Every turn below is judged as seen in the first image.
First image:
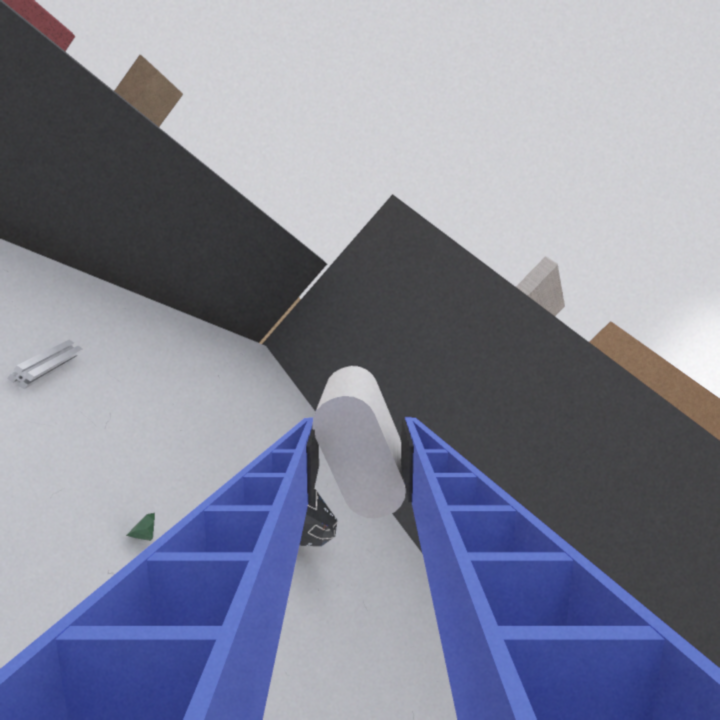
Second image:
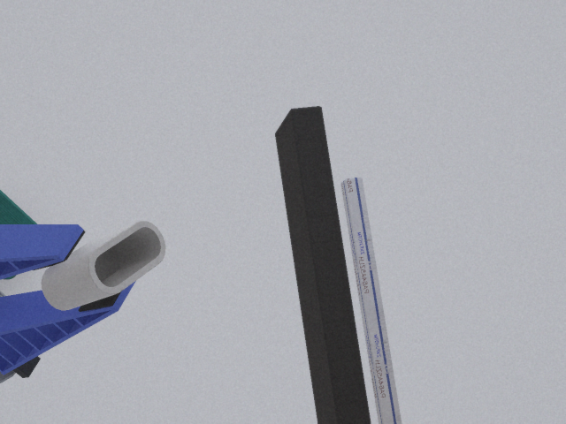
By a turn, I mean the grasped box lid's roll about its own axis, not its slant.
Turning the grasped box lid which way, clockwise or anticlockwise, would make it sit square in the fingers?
Clockwise
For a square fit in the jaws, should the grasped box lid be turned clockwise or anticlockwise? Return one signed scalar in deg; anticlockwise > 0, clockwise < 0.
-22
